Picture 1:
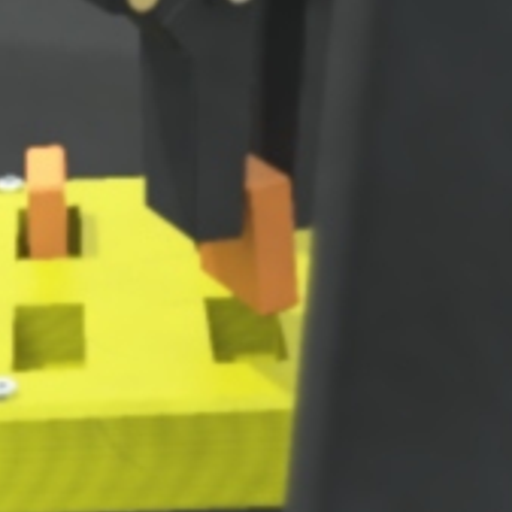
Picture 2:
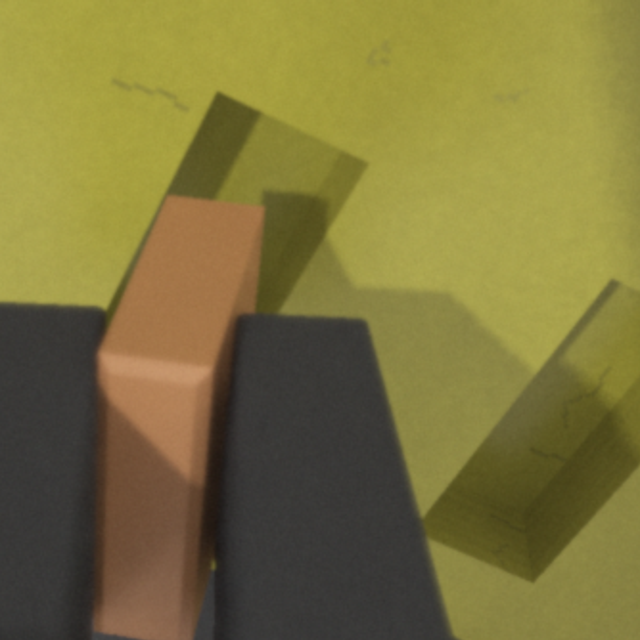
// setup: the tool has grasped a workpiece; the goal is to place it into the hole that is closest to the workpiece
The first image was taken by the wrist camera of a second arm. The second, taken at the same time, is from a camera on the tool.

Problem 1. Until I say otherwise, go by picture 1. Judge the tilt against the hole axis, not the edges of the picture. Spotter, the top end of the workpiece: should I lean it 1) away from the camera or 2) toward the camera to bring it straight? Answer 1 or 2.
1

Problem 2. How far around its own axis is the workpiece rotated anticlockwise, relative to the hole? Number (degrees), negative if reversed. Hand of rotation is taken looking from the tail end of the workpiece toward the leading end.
22

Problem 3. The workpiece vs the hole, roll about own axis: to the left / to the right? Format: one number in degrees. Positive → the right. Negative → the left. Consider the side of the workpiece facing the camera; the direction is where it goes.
22

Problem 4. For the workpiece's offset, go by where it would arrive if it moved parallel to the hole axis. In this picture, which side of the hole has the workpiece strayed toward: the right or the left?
It has strayed toward the right.

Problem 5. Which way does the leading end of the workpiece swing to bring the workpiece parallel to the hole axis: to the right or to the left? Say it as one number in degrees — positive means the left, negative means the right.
5

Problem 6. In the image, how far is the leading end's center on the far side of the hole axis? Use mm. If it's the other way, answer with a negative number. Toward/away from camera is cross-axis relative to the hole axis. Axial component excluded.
-0.4

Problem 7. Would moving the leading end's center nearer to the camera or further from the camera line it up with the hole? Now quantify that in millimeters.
further, 0.4 mm

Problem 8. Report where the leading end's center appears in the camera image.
(249, 291)

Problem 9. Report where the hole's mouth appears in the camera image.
(244, 328)

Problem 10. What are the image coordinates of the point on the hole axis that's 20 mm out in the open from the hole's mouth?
(245, 209)

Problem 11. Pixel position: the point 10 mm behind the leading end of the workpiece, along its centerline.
(243, 232)

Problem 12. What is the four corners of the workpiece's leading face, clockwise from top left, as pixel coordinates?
(207, 274), (235, 266), (293, 308), (264, 317)

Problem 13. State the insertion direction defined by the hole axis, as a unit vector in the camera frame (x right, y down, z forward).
[0.04, 0.83, 0.55]

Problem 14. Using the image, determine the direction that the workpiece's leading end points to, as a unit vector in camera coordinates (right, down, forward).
[0.14, 0.81, 0.57]

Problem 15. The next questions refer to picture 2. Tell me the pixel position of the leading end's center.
(207, 335)

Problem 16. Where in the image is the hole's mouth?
(208, 281)

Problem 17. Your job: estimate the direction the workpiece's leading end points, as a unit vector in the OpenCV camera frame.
[0.23, -0.64, 0.74]

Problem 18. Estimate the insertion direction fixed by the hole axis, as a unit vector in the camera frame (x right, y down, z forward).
[0.13, -0.65, 0.74]

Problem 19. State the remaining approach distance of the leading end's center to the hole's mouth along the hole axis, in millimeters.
6.5 mm

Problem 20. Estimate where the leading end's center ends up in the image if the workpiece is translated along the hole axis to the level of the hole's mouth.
(213, 290)

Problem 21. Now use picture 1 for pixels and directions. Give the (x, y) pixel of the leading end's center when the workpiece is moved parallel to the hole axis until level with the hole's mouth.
(249, 329)

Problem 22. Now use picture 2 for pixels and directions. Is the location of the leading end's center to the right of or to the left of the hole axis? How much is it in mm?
right, 0.5 mm

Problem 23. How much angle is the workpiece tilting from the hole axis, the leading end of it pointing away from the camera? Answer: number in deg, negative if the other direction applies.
0
